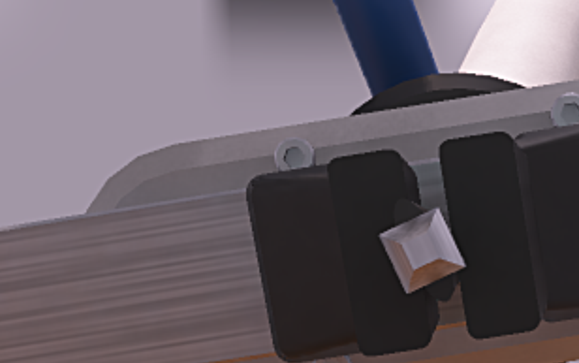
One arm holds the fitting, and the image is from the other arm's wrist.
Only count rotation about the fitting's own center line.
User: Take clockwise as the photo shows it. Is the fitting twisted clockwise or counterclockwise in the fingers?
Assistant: Counterclockwise
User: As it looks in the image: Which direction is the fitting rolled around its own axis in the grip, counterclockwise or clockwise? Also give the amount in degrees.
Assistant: 16° counterclockwise
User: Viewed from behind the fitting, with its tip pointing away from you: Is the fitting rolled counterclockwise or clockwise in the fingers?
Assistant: Clockwise
